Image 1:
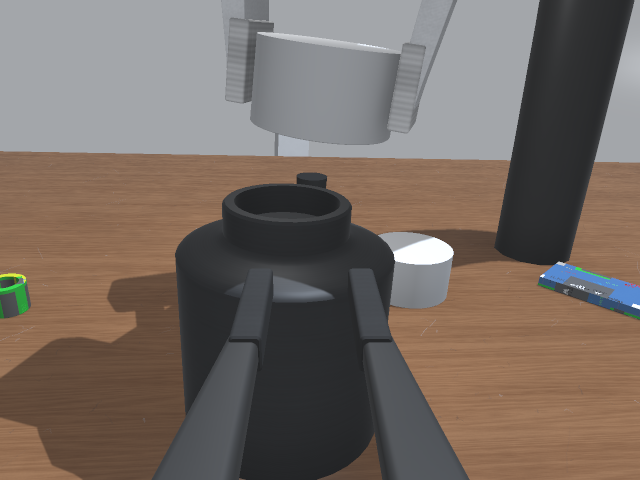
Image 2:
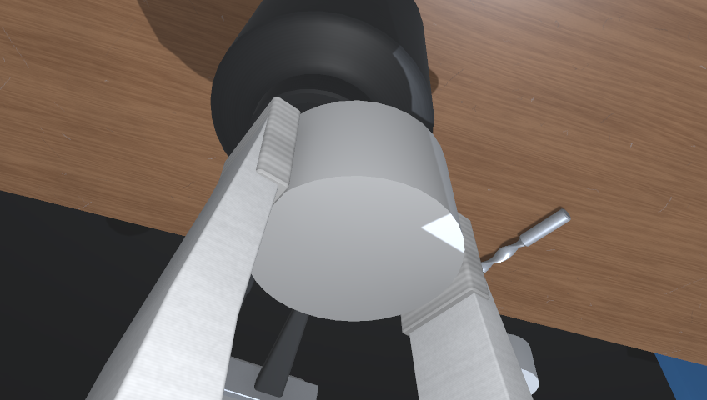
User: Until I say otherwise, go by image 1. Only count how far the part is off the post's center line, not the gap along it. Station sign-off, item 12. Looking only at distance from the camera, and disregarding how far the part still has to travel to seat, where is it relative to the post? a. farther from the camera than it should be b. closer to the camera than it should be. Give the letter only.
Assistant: a

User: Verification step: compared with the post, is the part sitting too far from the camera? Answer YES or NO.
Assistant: YES

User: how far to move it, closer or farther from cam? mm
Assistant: closer, 14.4 mm

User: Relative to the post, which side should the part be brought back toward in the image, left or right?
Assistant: Left

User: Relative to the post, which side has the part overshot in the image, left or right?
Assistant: Right

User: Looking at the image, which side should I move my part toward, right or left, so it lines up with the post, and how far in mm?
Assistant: Left, 11.5 mm

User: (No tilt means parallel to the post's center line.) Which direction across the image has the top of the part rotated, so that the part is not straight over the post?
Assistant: Right
